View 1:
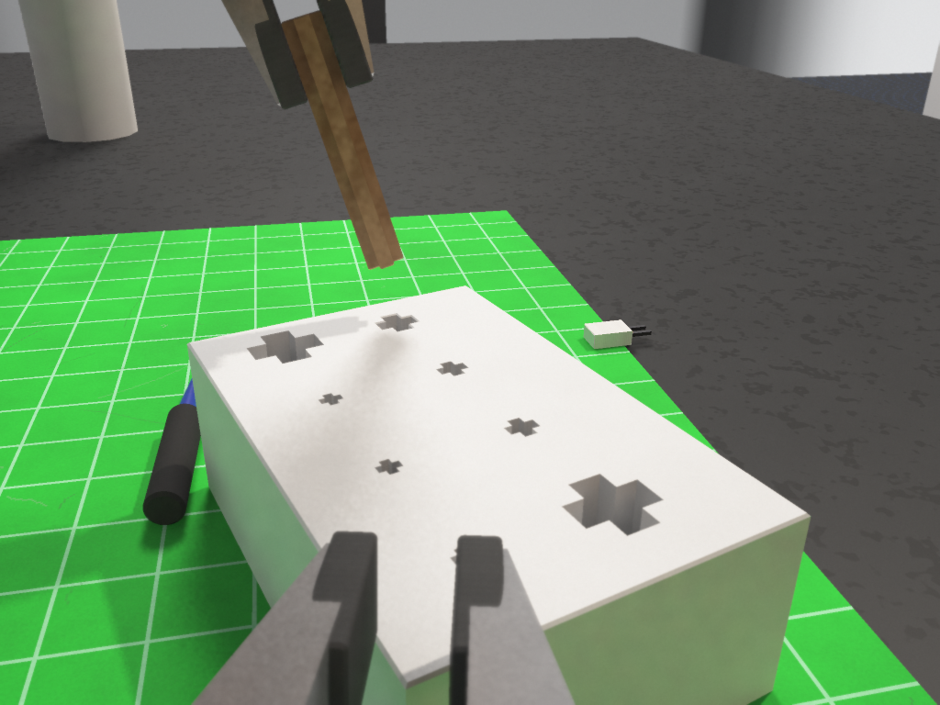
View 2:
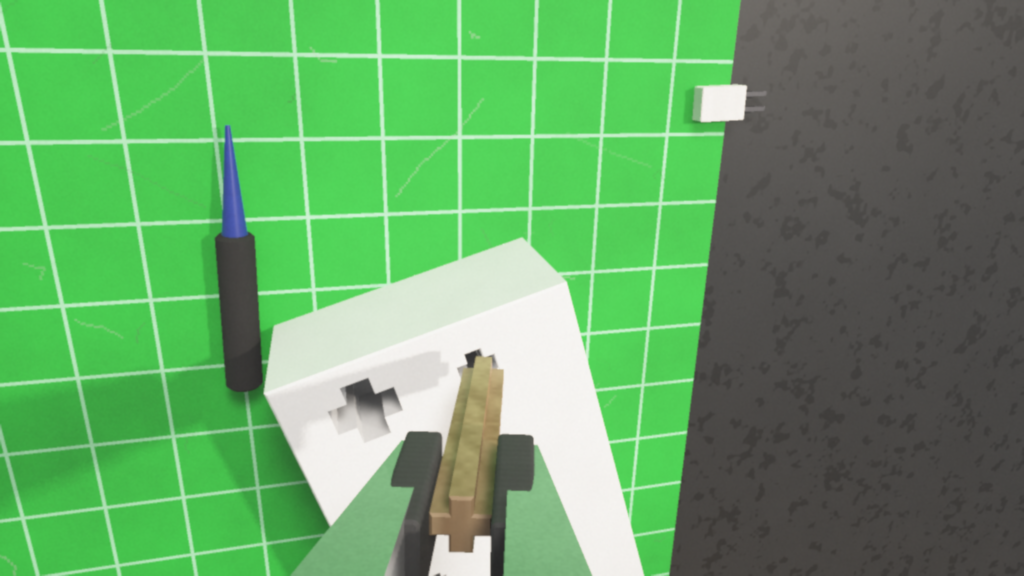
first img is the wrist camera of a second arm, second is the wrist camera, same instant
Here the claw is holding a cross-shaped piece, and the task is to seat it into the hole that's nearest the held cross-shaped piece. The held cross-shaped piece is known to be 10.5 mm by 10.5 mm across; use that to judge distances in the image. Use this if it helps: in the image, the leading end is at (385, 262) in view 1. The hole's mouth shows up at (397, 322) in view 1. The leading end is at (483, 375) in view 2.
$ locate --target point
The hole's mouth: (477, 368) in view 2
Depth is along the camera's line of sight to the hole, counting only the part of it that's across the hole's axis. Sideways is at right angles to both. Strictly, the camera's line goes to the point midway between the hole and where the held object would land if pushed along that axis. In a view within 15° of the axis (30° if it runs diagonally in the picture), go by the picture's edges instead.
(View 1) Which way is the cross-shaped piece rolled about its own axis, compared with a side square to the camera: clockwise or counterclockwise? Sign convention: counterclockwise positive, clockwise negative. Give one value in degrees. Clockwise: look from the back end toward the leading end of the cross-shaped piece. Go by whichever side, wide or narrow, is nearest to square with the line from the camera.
1
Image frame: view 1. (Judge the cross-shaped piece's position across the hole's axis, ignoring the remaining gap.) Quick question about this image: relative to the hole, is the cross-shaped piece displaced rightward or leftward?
It's displaced leftward.
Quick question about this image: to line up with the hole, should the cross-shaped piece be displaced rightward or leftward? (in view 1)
It should be displaced rightward.
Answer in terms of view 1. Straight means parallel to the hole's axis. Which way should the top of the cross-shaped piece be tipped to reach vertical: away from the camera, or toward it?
toward
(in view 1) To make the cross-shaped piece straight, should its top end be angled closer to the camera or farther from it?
It should be angled closer to the camera.
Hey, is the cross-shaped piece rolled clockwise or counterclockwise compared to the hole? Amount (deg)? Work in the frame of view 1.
Clockwise, 18°
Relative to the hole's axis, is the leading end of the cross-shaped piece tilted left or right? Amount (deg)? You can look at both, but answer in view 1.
Right, 16°
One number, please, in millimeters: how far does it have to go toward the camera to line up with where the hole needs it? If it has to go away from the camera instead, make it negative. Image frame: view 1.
+5.8 mm
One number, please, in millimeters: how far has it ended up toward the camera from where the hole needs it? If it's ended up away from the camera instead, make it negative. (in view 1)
-5.8 mm
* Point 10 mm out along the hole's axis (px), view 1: (396, 289)
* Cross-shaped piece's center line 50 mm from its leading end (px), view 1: (325, 88)
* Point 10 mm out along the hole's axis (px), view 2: (485, 384)
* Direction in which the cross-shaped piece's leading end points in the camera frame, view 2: [0.02, -0.24, 0.97]
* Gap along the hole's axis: 16.0 mm
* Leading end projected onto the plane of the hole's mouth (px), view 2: (471, 349)
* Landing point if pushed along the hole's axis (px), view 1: (387, 314)
